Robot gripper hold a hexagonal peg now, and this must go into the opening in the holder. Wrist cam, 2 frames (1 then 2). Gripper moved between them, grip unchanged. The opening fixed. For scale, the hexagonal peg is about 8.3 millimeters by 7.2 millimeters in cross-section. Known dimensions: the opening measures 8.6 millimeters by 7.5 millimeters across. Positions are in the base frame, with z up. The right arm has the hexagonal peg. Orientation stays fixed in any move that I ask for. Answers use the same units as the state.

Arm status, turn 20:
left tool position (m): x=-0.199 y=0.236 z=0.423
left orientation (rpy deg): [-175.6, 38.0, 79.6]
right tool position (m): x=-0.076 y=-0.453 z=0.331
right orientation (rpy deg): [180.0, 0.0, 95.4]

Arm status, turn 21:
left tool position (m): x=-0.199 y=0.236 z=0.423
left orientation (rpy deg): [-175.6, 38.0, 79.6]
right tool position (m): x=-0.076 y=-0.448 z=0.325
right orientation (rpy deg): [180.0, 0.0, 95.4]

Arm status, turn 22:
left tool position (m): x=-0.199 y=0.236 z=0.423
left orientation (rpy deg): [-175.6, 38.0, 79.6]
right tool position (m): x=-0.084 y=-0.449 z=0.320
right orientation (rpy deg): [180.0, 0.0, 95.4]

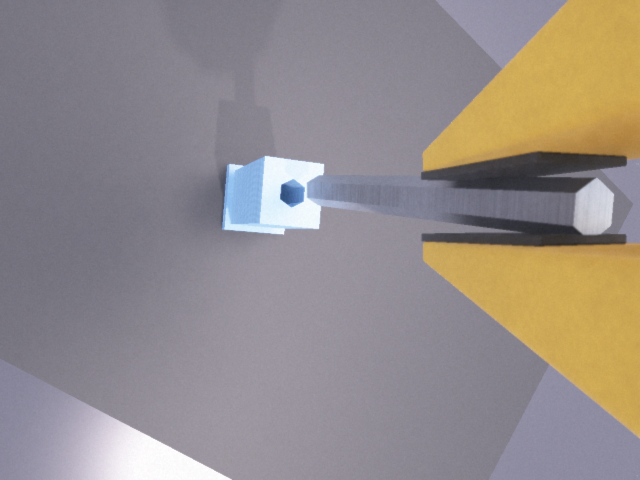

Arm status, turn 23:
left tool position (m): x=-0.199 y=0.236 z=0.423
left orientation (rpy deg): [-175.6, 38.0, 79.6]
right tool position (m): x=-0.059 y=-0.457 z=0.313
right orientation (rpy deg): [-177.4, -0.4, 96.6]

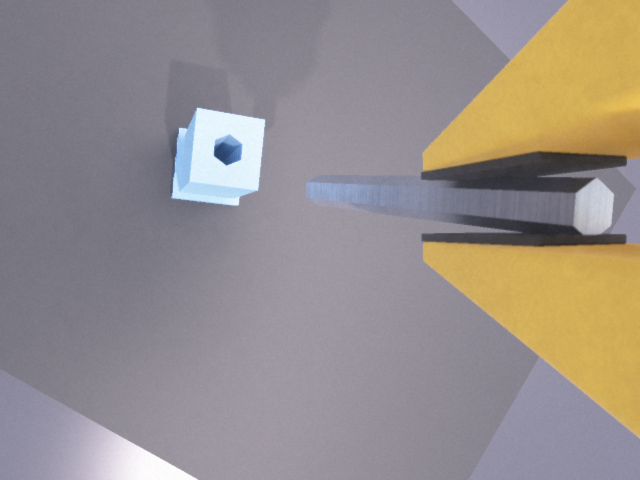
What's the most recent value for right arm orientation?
[-177.4, -0.4, 96.6]
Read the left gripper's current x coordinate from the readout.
-0.199
